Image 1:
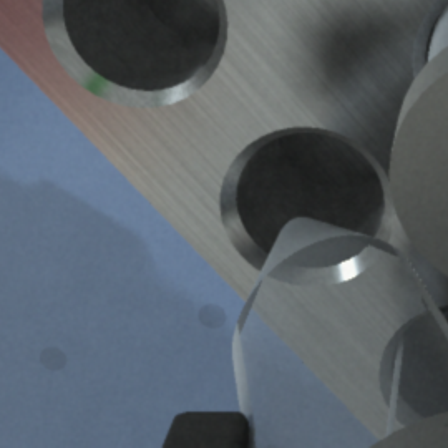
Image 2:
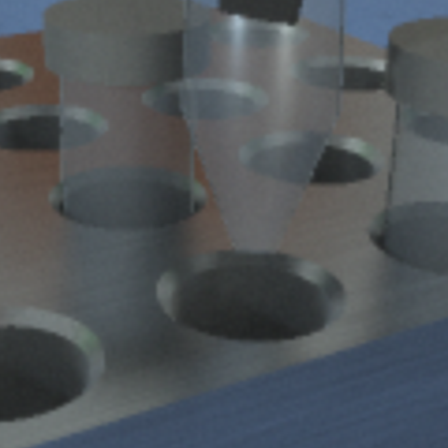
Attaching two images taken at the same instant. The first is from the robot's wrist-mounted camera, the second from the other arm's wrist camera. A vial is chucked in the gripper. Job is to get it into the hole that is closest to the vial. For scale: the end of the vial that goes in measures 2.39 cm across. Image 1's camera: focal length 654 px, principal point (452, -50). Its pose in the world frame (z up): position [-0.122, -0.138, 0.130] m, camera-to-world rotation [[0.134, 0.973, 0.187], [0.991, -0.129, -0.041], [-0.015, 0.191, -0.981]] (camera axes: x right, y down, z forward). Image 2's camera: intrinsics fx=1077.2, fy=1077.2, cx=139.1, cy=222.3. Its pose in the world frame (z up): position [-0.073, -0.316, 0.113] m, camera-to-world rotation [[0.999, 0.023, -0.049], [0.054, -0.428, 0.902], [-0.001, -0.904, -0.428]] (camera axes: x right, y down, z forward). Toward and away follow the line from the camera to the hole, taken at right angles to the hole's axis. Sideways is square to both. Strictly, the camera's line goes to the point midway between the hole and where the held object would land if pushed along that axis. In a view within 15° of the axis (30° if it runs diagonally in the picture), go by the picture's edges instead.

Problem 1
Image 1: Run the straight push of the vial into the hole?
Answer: No. Swing the vial's back end 22° left and 12° away from the camera, pivoting on its tip. Then slide it straight in.
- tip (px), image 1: (298, 235)
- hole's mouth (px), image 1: (307, 208)
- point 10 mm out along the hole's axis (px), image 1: (291, 247)
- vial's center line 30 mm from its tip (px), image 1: (350, 375)
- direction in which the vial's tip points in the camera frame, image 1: [-0.41, -0.13, 0.90]
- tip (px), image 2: (255, 252)
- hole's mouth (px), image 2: (251, 291)
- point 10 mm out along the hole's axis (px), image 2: (254, 232)
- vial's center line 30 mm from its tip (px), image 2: (262, 52)
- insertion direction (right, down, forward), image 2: [0.00, 0.90, 0.43]
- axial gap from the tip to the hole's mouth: 7 mm
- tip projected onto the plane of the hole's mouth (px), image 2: (253, 291)
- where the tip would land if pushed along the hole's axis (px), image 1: (308, 210)
